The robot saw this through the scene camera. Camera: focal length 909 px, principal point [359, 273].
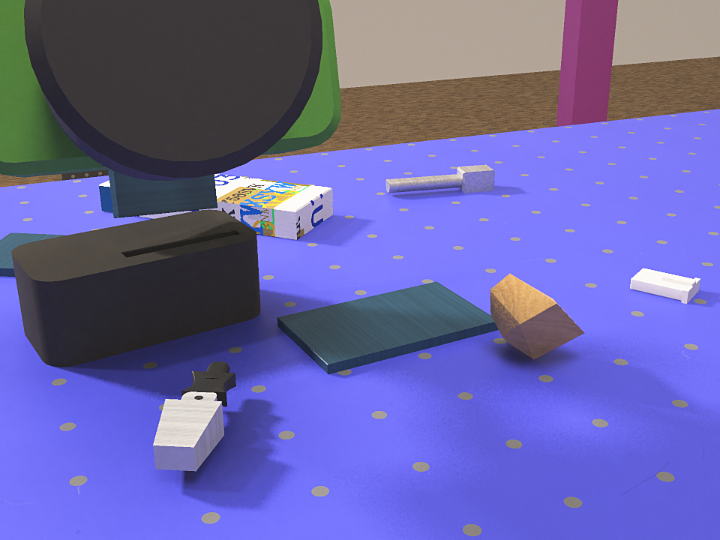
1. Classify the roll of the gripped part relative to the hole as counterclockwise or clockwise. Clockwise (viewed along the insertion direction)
Counterclockwise
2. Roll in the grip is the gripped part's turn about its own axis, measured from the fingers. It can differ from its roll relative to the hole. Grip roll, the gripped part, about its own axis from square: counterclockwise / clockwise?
Counterclockwise
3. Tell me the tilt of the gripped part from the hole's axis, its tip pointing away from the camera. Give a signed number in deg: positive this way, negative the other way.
-17
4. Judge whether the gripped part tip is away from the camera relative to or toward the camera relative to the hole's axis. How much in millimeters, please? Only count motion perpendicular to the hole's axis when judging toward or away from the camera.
Away, 11 mm
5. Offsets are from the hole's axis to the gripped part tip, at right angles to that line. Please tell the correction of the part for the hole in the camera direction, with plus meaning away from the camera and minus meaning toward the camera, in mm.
-11 mm
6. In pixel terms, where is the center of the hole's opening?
[182, 242]
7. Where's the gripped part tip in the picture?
[167, 212]
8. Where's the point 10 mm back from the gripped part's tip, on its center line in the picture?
[164, 184]
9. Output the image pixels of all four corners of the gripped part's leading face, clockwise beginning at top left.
[113, 218], [212, 208], [217, 207], [118, 217]
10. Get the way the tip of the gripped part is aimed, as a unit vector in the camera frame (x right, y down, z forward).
[0.09, 0.99, 0.10]
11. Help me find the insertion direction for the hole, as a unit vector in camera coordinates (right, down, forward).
[0.01, 0.92, 0.38]
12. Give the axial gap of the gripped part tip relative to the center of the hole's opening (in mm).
7 mm
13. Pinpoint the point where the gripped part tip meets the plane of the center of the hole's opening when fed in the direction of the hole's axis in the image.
[169, 232]
